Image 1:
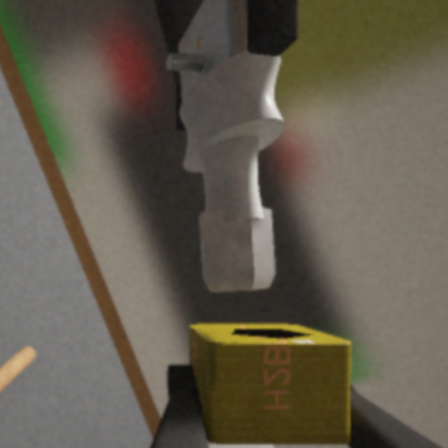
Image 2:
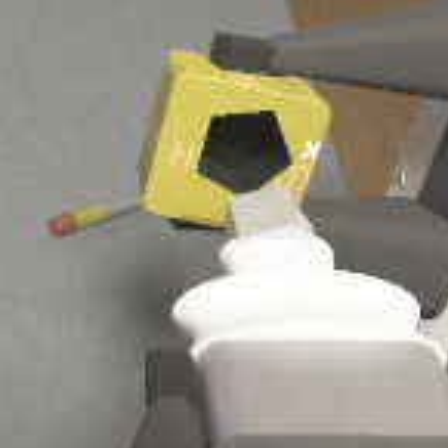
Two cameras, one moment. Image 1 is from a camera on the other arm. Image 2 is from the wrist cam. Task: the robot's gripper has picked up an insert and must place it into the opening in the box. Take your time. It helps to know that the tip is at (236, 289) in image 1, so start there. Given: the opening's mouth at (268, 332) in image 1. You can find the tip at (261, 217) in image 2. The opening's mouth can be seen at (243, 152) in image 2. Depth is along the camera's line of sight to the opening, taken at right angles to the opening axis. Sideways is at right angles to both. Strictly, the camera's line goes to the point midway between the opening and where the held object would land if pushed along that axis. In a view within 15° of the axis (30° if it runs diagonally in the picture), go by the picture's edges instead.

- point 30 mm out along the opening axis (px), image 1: (268, 222)
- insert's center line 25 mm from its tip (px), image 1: (230, 194)
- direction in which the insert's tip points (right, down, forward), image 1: [0.07, 1.00, 0.01]
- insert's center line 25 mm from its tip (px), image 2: (283, 279)
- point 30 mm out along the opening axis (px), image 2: (270, 205)
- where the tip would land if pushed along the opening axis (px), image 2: (251, 195)
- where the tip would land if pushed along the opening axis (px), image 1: (236, 335)

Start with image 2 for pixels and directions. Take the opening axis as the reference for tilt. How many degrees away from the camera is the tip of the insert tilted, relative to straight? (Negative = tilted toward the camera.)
-3°

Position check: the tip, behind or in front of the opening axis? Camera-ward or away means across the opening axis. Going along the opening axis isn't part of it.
behind

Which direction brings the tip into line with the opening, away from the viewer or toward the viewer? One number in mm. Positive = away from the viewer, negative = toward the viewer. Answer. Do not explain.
-10.6

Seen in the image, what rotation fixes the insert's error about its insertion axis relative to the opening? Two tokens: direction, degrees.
clockwise 12

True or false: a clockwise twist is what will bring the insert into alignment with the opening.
True

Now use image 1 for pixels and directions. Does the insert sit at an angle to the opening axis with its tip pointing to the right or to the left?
right

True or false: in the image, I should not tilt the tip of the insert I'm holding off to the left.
False
